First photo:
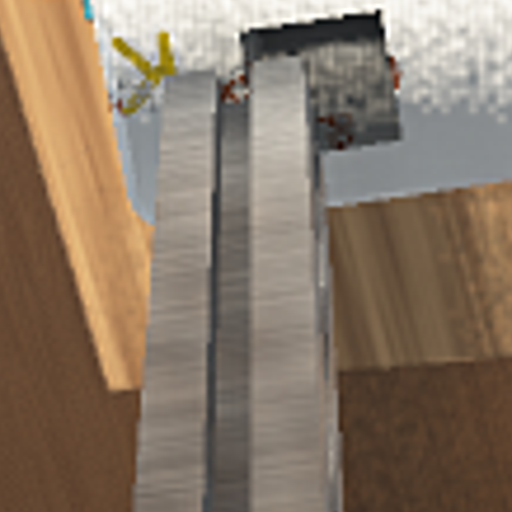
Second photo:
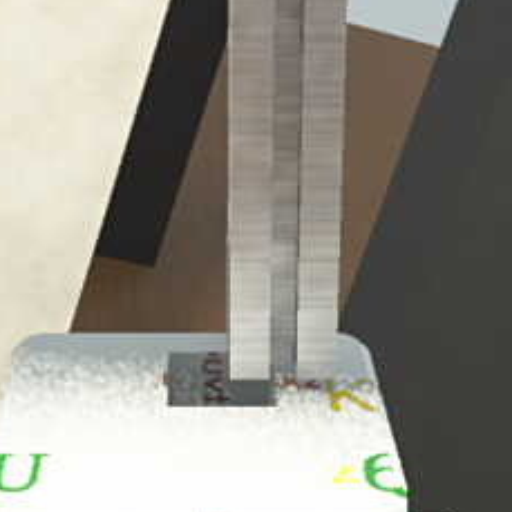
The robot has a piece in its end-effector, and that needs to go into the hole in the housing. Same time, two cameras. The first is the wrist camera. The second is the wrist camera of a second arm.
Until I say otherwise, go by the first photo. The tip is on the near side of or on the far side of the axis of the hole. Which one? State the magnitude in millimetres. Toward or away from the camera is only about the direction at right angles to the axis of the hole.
far side, 2.3 mm
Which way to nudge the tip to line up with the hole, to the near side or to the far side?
near side
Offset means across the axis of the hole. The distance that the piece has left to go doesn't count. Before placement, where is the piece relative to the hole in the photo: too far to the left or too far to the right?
It's too far to the left.
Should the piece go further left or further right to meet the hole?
right
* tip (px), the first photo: (245, 128)
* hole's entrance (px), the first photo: (321, 86)
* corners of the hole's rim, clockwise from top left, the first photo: (238, 31), (381, 9), (402, 140), (261, 161)
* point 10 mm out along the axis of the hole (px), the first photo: (324, 148)
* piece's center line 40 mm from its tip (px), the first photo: (243, 436)
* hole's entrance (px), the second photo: (220, 378)
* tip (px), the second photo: (279, 352)
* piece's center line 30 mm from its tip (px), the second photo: (284, 60)
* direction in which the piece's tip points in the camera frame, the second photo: [0.00, 0.96, 0.27]
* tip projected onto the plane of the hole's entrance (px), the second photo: (278, 370)
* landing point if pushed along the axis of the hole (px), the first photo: (245, 116)
